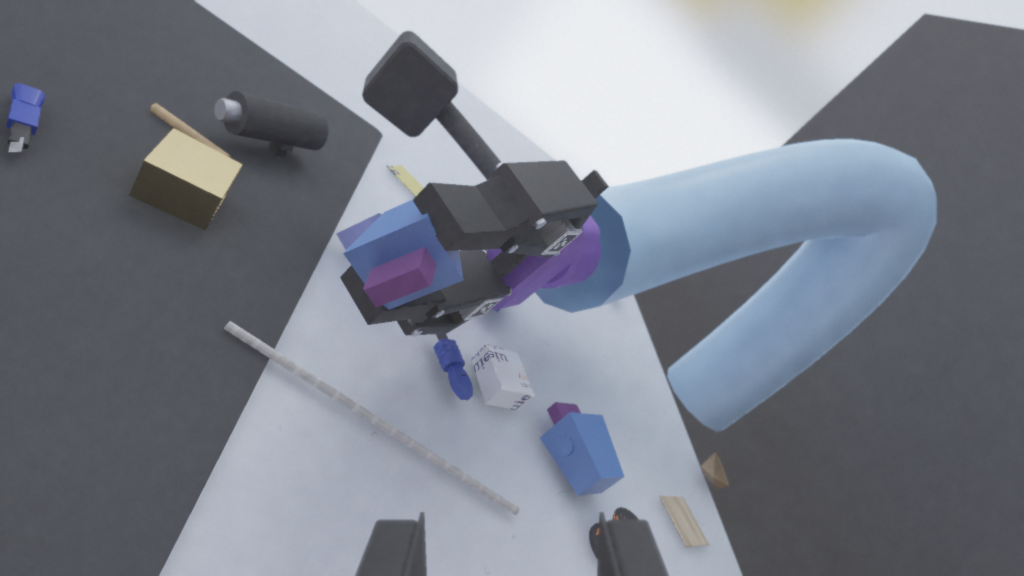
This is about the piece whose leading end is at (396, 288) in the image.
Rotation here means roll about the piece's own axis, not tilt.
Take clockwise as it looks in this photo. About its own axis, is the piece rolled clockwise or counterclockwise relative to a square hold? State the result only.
Clockwise

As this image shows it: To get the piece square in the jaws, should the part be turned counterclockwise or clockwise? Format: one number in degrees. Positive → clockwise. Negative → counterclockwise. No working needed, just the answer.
-21.7

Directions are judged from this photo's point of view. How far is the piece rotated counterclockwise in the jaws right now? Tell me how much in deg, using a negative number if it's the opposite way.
-21.7
